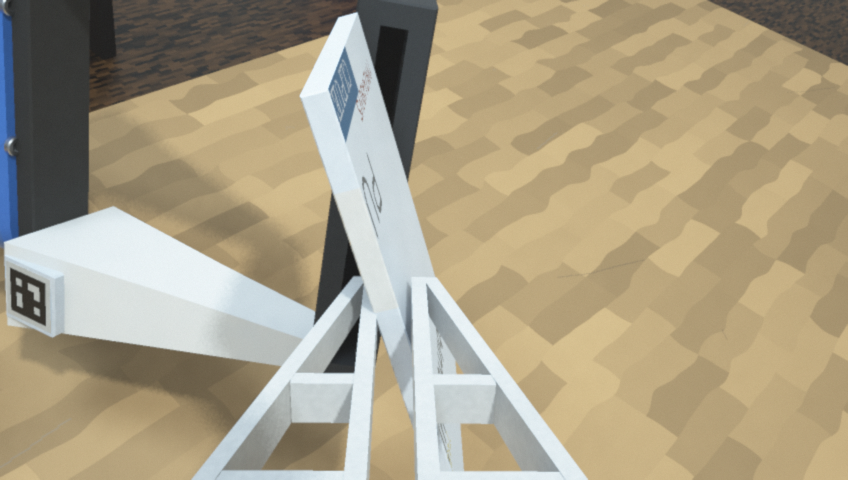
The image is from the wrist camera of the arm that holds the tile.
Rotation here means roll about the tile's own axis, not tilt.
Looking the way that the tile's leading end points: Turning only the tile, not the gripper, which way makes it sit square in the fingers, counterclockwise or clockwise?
Clockwise

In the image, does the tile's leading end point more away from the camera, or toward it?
Away
